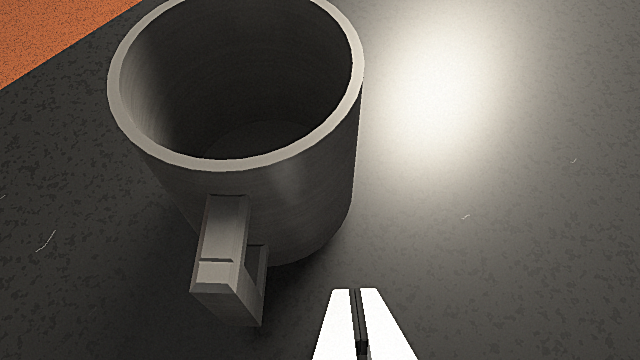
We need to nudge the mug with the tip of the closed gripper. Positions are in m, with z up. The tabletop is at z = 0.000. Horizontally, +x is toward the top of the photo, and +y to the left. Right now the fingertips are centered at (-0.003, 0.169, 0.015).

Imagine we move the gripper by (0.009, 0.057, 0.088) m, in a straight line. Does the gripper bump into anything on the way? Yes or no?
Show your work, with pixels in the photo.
Path of the gripper's tip: (354, 294) to (91, 141)
Height above the table: 0.015 m to 0.103 m
After 0.040 m, a finger hits the mug at (235, 293).
Answer: Yes

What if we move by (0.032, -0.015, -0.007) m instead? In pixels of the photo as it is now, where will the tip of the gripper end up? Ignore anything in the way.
(385, 222)
